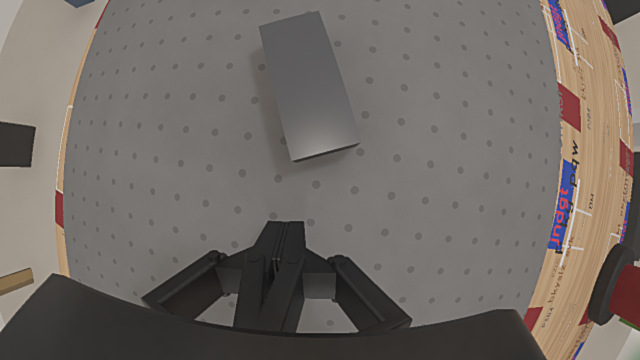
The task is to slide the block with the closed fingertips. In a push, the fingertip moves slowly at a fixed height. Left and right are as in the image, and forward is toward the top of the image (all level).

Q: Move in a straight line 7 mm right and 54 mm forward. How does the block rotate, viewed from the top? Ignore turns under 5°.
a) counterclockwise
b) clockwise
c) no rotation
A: c

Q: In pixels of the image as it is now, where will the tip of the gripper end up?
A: [303, 111]

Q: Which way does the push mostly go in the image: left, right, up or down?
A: up

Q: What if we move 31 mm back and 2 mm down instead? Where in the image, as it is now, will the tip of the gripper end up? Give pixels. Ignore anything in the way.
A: [289, 292]
